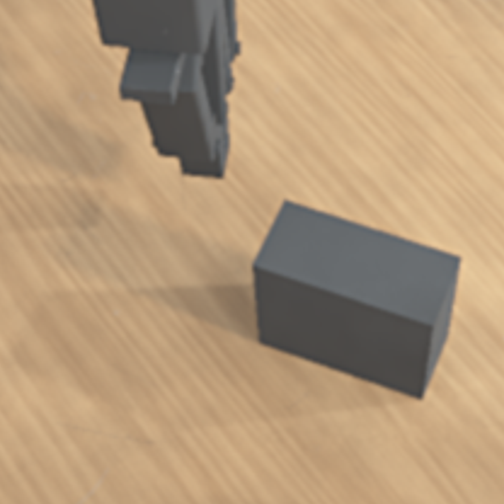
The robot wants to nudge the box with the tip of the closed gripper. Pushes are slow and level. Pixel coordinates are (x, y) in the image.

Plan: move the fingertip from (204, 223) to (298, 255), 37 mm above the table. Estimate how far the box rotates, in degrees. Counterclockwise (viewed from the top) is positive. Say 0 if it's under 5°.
0
